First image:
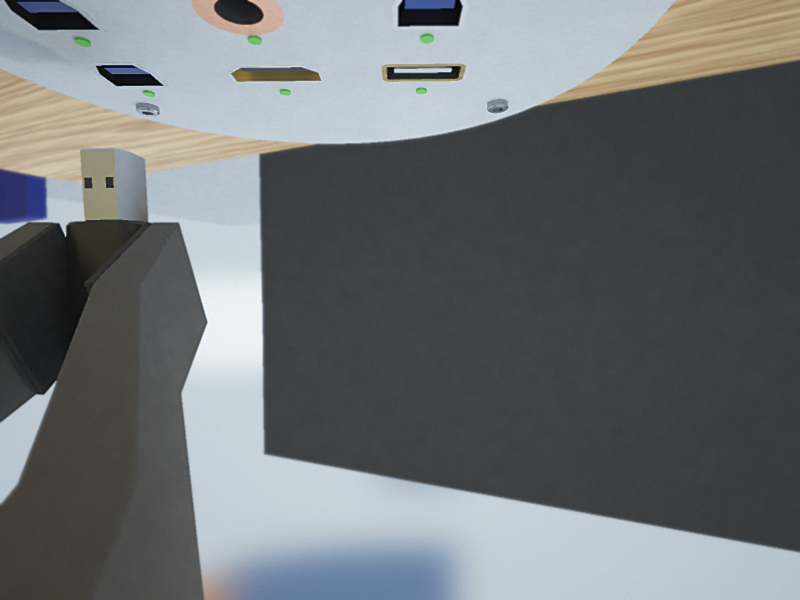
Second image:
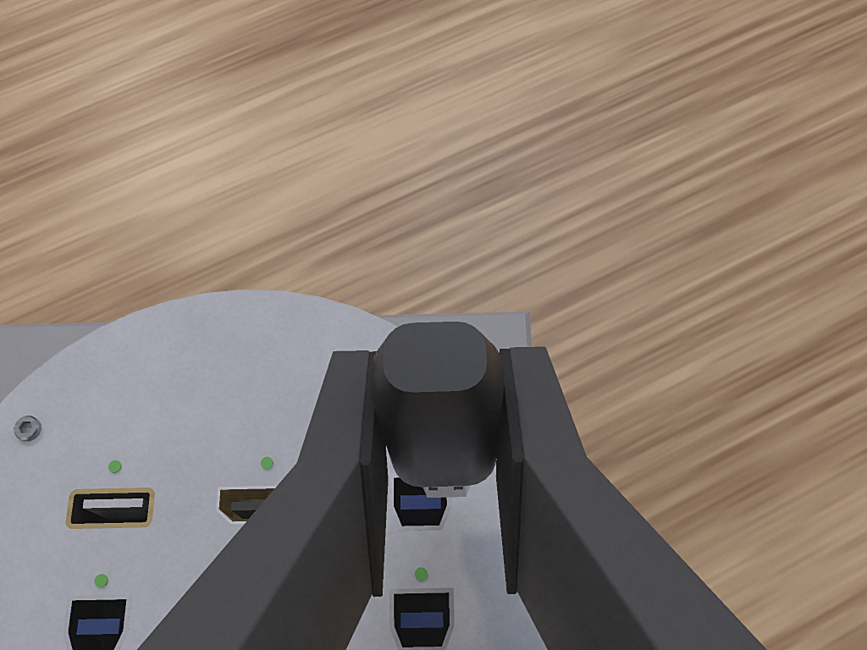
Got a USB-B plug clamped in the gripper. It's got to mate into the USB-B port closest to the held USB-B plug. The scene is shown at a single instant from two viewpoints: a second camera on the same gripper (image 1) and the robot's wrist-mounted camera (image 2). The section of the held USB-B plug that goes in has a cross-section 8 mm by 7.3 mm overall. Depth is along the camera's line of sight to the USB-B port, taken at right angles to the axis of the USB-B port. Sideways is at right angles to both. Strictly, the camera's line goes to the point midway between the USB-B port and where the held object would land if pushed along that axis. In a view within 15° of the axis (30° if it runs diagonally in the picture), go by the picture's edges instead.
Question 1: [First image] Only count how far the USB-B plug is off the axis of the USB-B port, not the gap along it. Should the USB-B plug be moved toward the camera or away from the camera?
toward the camera
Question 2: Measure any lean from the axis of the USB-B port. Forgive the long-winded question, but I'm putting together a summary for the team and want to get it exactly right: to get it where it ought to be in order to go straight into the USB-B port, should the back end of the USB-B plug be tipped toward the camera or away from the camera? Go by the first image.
Toward
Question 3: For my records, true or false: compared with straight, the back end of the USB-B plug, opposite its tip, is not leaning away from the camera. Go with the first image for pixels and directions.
False
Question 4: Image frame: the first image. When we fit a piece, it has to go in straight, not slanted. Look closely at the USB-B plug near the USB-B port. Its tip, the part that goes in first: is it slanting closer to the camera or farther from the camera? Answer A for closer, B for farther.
A
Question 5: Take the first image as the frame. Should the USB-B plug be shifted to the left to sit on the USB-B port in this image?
No
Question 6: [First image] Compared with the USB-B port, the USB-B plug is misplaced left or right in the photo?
Left
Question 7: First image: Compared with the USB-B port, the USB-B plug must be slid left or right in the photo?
Right
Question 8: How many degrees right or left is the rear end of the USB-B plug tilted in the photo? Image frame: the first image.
2° right.
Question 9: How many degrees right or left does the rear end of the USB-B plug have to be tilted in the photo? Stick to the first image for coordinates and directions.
2° left.
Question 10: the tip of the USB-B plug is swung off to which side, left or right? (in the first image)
left
